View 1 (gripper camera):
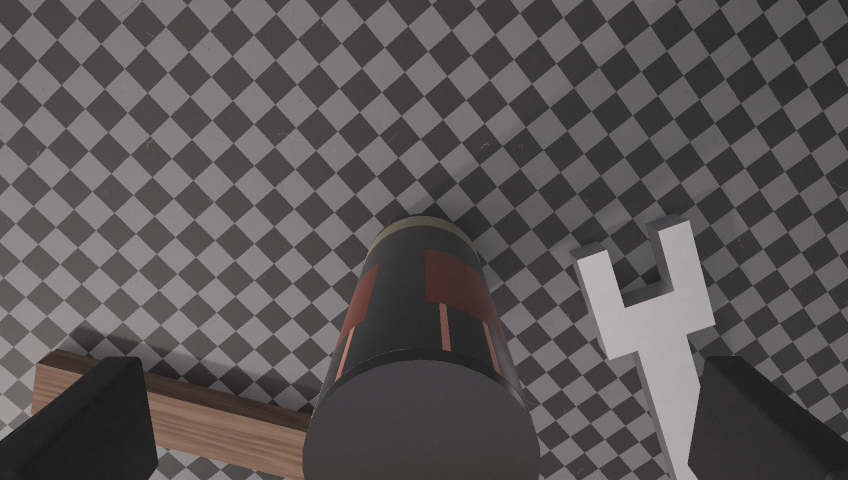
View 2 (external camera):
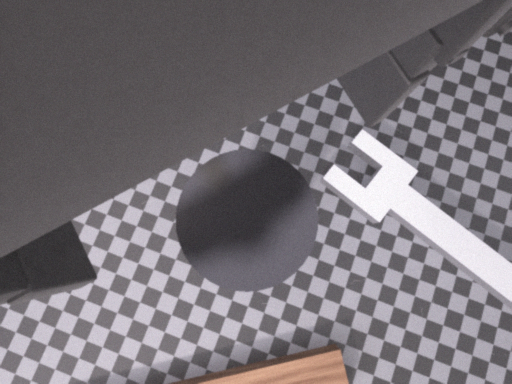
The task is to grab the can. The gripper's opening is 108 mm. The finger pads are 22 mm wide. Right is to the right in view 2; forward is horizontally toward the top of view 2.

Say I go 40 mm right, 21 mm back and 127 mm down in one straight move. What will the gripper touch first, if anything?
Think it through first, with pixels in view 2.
Path of the gripper's tip: [222, 169] to [292, 238]
Height above the table: 141 mm to 15 mm
After 96 mm, the body of the gripper hits the can at [318, 217].
Answer: The can
